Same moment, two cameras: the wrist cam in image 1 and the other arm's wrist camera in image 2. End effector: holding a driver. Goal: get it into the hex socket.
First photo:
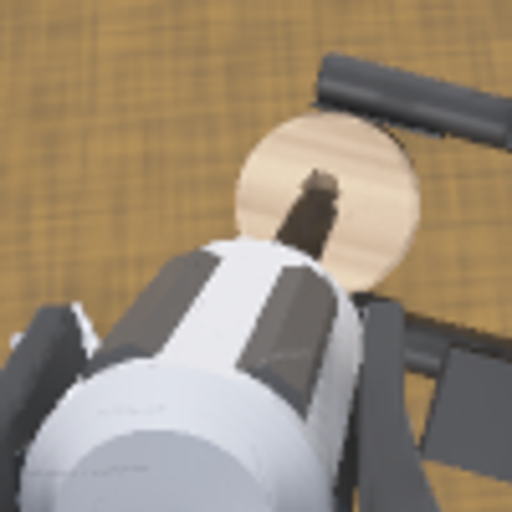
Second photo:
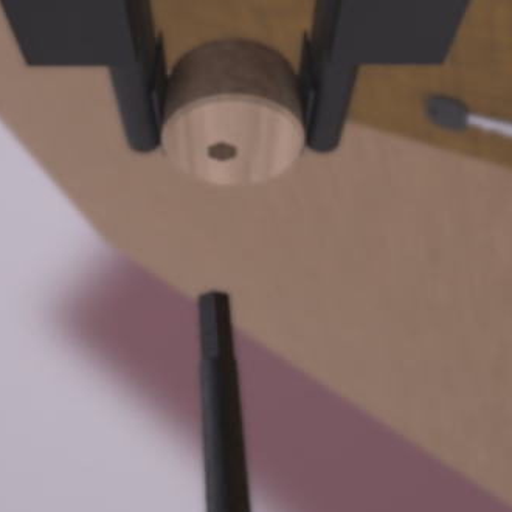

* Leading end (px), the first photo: (317, 206)
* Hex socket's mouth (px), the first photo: (320, 190)
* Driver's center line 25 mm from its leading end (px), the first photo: (297, 248)
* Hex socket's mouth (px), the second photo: (221, 152)
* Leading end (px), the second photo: (213, 296)
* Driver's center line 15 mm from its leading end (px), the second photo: (220, 399)
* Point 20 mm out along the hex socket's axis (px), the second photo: (220, 244)
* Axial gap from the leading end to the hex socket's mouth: 29.9 mm
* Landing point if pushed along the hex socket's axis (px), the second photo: (216, 148)
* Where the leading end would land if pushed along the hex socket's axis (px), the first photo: (329, 185)
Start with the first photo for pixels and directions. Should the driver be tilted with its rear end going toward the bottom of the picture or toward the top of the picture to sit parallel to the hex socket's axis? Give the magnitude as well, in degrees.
5° up
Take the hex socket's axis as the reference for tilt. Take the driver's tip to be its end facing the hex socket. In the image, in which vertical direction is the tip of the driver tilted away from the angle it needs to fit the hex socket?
Up
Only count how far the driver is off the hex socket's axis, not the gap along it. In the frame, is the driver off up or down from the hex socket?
up
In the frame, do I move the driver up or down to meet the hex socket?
down
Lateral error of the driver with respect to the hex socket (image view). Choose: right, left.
Right
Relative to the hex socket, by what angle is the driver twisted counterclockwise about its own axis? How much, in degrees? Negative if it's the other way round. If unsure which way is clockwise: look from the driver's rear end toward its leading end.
-2
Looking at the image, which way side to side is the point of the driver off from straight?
Right
